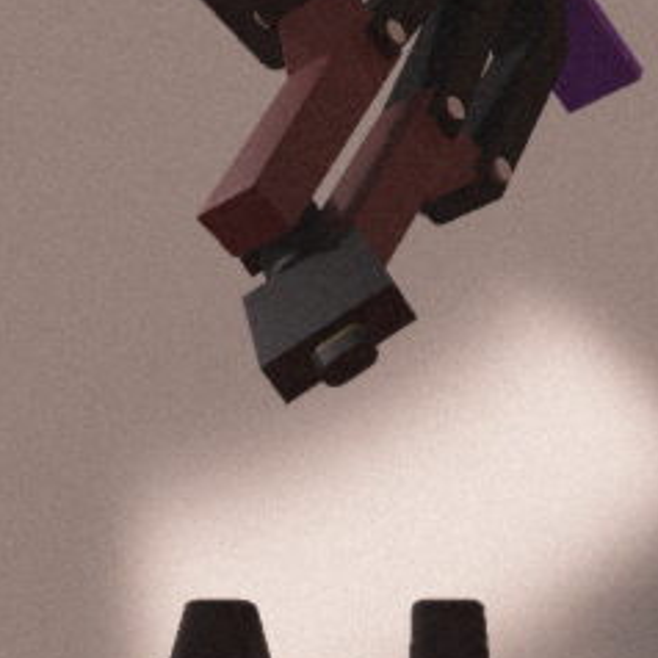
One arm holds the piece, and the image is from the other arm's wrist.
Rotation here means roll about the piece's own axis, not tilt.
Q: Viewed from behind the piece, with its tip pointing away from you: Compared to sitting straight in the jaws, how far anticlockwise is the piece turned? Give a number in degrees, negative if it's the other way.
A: 8
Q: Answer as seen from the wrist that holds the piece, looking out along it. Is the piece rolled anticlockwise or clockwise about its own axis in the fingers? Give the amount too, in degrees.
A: Anticlockwise, 8°
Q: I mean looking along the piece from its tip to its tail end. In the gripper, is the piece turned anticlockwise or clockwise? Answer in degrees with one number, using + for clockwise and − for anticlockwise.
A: 8
